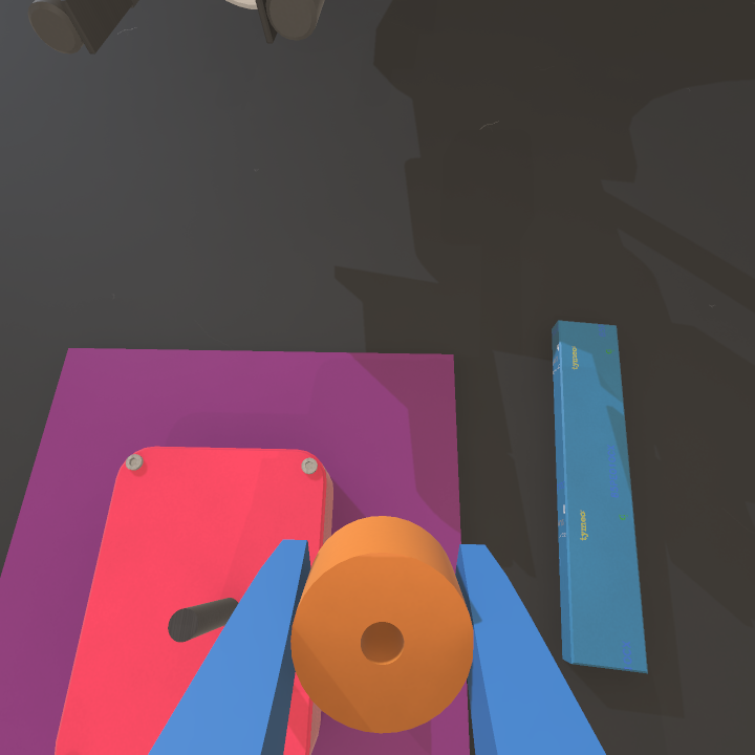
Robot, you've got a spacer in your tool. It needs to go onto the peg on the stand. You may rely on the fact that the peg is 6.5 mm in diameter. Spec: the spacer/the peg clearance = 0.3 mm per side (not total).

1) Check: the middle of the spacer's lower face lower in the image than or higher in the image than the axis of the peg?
Higher

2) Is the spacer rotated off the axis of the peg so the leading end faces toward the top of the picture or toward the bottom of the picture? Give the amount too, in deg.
23° up

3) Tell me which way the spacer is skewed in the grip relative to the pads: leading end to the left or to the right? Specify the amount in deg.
1° left

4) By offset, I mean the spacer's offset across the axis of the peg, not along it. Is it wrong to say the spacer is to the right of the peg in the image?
No

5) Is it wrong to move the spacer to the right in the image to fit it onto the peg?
Yes

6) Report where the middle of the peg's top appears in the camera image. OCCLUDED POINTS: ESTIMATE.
(183, 625)

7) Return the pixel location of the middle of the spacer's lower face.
(381, 588)

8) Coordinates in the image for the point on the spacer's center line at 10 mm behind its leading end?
(382, 614)

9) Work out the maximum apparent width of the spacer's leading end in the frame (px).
147

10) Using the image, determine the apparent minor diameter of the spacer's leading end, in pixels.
144

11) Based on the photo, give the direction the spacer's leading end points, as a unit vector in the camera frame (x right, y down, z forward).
[0.01, -0.02, 1.00]

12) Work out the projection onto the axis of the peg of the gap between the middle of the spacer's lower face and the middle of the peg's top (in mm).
8.9

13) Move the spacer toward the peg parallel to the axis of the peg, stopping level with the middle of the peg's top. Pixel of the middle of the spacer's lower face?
(381, 586)
